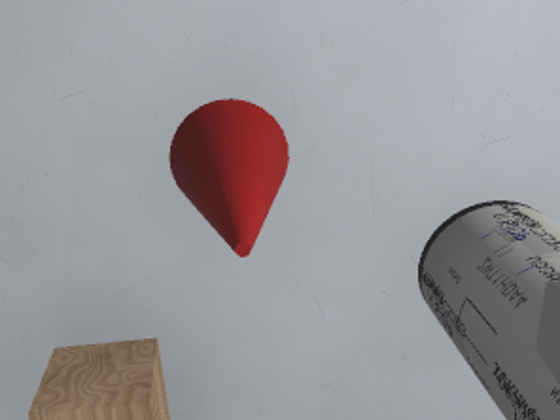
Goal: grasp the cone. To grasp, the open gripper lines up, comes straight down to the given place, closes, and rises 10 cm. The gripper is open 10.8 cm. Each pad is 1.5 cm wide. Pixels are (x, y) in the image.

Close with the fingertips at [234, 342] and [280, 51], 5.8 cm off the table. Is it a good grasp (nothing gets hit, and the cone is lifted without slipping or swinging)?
Yes.
